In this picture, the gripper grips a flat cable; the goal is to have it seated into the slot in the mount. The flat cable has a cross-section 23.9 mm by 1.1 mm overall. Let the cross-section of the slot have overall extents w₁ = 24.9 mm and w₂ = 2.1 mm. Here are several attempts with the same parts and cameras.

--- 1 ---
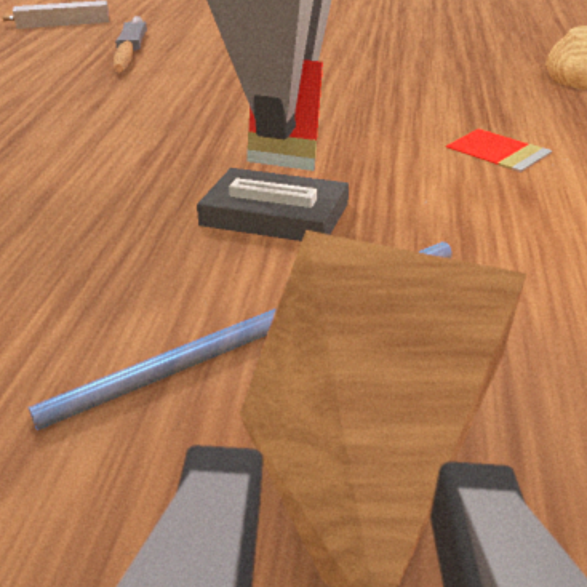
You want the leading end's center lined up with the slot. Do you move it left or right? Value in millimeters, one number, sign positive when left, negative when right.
2.9
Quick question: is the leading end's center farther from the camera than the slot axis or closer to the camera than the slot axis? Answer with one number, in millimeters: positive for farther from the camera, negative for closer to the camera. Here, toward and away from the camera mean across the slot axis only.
3.1
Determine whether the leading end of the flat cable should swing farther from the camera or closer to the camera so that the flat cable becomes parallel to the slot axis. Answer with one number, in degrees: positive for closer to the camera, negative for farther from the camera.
-14.6
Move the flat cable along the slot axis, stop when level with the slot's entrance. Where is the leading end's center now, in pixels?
(281, 182)

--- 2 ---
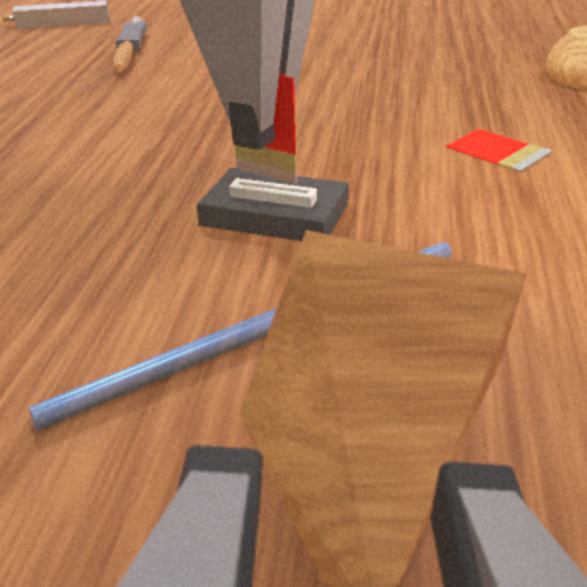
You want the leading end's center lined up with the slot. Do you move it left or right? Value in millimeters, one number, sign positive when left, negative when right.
-2.0
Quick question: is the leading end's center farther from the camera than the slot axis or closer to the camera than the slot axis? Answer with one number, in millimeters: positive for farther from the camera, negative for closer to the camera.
-0.2
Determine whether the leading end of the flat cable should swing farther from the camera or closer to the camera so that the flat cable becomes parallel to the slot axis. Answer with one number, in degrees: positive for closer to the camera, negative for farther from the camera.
-1.6
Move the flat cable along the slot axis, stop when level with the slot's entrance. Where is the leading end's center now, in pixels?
(266, 187)
